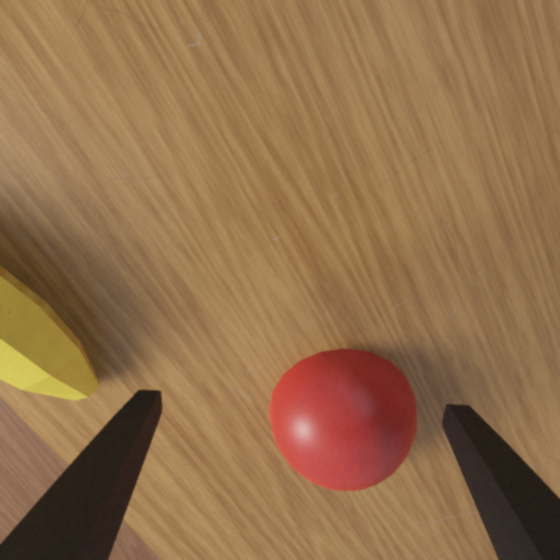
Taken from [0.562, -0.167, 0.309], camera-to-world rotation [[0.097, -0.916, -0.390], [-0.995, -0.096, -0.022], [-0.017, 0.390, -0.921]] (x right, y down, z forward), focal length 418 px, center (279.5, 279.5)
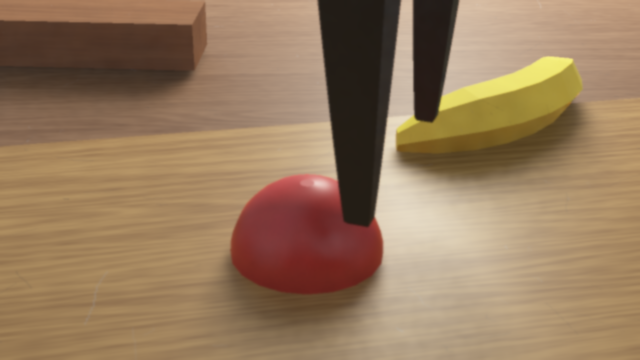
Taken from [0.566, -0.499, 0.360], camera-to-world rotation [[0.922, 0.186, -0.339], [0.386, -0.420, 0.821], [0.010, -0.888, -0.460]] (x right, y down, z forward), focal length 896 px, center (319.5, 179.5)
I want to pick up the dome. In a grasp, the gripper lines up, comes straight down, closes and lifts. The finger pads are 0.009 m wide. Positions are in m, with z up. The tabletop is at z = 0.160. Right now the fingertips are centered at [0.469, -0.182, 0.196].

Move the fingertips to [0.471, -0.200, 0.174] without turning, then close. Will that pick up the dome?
No.

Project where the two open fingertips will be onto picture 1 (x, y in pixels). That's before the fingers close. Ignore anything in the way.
[225, 361] and [471, 372]
